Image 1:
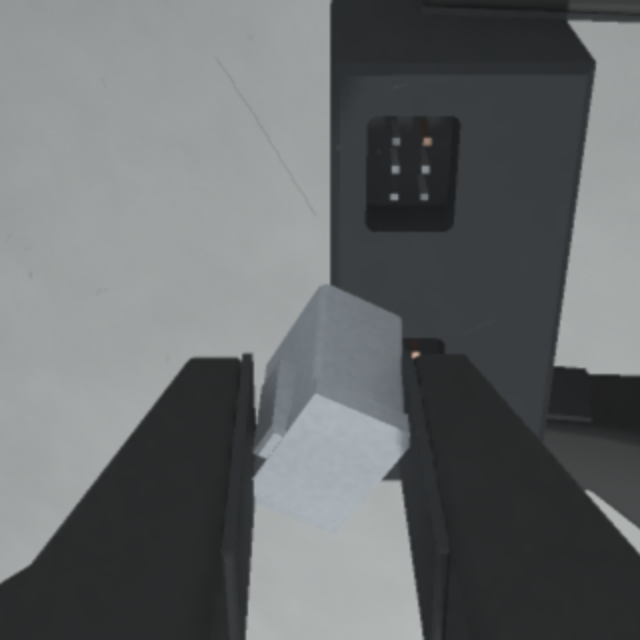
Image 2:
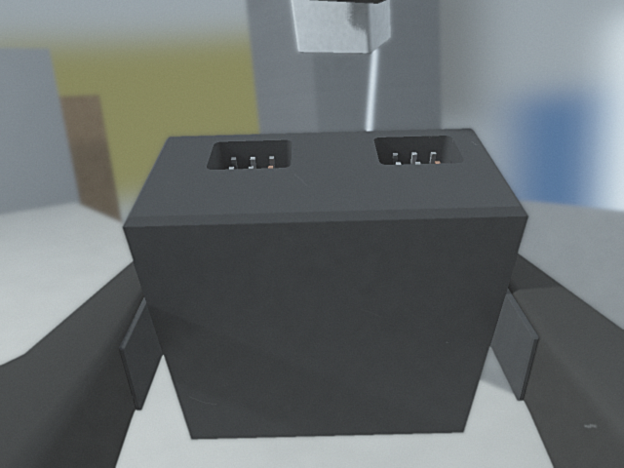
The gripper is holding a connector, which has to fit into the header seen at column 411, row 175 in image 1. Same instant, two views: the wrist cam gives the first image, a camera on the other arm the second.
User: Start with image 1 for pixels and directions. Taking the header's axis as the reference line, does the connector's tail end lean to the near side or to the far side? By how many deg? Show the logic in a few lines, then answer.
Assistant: Leading end at [332, 343]
10 mm back along its center line: [328, 418]
If it were straight, that would be at [332, 409]
The difference has a component of 9.1 px to the far side
At about 9.42 px/mm, that's 9.1 / 9.42 = 1.0 mm
Its tail end leans asin(1.0 / 10) = 6° that way, so its leading end points to the near side
Answer: far side, 6 degrees

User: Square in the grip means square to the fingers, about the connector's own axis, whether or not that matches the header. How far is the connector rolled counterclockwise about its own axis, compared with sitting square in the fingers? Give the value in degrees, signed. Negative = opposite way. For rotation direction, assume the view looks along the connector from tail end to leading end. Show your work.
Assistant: Across its leading end, its midline runs from [291, 325] to [372, 360]
Square in the fingers, that would run from [286, 342] to [378, 344]
So it's rolled about 28° clockwise
Answer: -28

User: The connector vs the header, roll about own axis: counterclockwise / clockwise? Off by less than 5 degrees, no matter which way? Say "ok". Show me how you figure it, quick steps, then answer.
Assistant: Across its leading end, its midline runs from [291, 325] to [372, 360]
Matched to the header, that would run from [286, 342] to [378, 344]
So it's rolled about 29° clockwise
Answer: clockwise

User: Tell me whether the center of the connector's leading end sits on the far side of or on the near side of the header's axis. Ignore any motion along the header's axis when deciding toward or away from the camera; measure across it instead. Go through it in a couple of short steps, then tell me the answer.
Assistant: Image 1: leading end at [332, 343], header at [411, 175]
Image 2: leading end at [344, 45], header at [417, 149]
Let g be the gap along the axis, d the offset away from image 1's camera, and s the offset to the right in image 1
s ≈ -8.7 mm
In image 1 it looks 14.0 mm out along the axis: 0.42 g + 0.9 d + 0.1 s = 14.0
In image 2 it looks 14.3 mm out along the axis: 0.89 g - 0.14 d - 0.43 s = 14.3
Solving: g = 13.5 mm, d = 10.2 mm
Answer: far side

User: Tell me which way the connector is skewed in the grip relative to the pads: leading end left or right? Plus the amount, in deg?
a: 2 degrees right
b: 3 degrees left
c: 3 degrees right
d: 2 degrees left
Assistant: c
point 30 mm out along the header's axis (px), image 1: [439, 346]
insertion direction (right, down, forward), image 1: [0.01, -0.52, 0.86]
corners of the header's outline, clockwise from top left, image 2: [373, 137], [451, 135], [465, 162], [380, 165]
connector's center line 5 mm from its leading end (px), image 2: [341, 9]
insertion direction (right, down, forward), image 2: [0.02, 0.80, 0.60]
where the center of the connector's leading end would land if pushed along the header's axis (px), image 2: [343, 129]
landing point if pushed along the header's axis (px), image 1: [332, 271]

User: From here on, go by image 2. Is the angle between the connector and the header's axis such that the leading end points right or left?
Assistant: right

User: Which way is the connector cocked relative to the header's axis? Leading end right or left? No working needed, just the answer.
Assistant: right

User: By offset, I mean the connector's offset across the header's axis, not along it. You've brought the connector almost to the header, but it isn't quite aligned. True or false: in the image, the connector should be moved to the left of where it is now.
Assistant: False
